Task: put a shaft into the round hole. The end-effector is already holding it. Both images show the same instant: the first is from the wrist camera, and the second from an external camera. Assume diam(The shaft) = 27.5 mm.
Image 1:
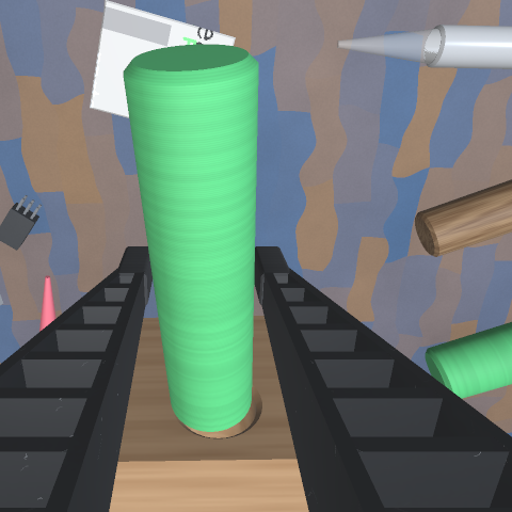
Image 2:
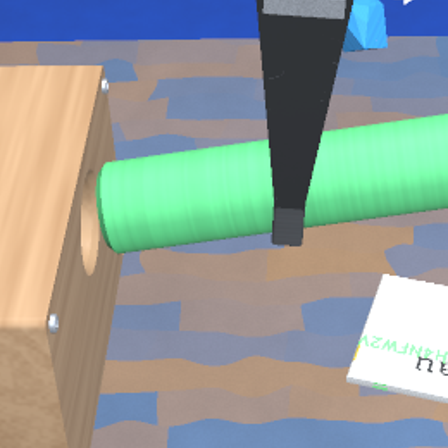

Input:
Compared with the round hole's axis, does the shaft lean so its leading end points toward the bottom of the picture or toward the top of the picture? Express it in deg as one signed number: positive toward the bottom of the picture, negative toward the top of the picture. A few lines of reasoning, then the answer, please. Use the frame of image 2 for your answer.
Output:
Leading end at [106, 208]
50 mm back along its center line: [271, 185]
If it were straight, that would be at [273, 207]
The difference has a component of 22.0 px toward the top of the picture
At about 3.37 px/mm, that's 22.0 / 3.37 = 6.5 mm
Its back end leans asin(6.5 / 50) = 7° that way, so its leading end points toward the bottom of the picture
Answer: 7
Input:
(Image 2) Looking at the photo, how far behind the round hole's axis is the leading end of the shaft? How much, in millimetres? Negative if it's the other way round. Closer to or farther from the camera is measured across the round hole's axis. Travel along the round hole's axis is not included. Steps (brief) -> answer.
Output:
Image 2: leading end at [106, 208], round hole at [90, 222]
Image 1: leading end at [211, 399], round hole at [217, 402]
Let g be the gap along the axis, d the offset away from image 2's camera, and s the offset downward in image 2
s ≈ -4.0 mm
In image 2 it looks 4.7 mm out along the axis: 0.98 g + 0.17 d = 4.7
In image 1 it looks -2.0 mm across the axis (right is positive): -0.77 d + 0.64 s = -2.0
Solving: g = 4.9 mm, d = -0.7 mm
Answer: -0.7
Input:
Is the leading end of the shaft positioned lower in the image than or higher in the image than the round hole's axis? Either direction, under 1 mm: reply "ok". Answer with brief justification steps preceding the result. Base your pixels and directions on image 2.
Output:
Leading end at [106, 208], round hole at [90, 222]
Gap along the axis ≈ 4.9 mm
Pushed straight in, it lands at [90, 208]
Its miss has a component of 13.5 px toward the top of the picture
Scale that way ≈ 3.36 px/mm
Offset = 13.5 / 3.36 = 4.0 mm
Answer: higher
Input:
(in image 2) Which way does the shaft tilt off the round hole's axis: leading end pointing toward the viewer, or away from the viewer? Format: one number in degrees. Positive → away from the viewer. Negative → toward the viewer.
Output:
4
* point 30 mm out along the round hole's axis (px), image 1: [217, 333]
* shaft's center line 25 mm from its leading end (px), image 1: [208, 348]
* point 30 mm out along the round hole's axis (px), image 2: [190, 221]
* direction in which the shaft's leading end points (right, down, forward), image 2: [-0.99, 0.14, 0.06]
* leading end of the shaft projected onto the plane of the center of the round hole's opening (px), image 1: [211, 409]
